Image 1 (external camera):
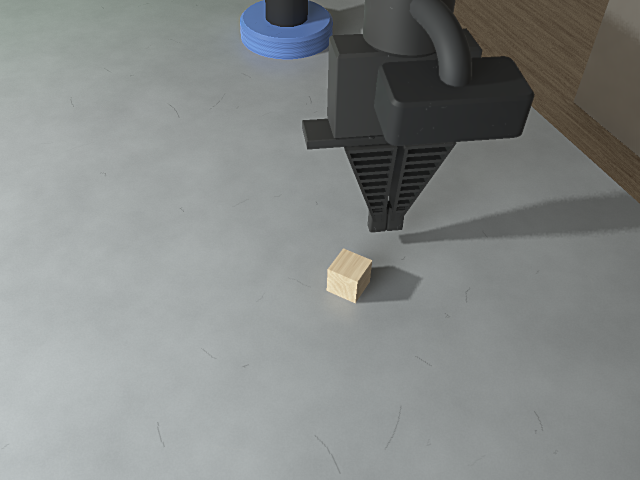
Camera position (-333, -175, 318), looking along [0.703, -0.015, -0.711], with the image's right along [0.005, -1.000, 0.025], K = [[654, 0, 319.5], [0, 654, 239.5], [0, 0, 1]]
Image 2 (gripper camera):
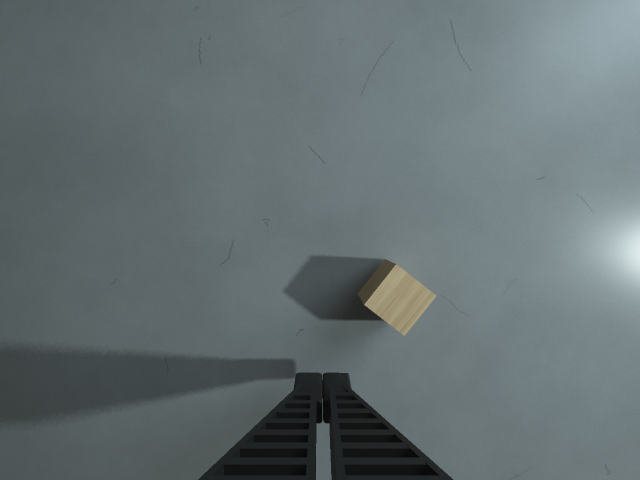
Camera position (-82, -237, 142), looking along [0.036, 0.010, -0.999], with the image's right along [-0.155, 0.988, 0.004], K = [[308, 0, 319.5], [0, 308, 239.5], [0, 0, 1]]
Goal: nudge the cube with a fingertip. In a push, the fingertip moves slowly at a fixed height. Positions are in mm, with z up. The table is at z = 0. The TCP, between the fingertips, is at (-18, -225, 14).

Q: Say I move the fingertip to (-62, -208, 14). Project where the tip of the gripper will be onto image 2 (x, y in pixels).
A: (378, 285)

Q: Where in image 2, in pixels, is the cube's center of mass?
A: (394, 294)

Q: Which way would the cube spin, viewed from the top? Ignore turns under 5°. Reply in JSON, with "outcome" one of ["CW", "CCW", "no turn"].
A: {"outcome": "CW"}

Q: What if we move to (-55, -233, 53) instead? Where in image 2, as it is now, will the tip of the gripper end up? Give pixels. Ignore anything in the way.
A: (317, 322)

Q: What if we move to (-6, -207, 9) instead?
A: (357, 410)
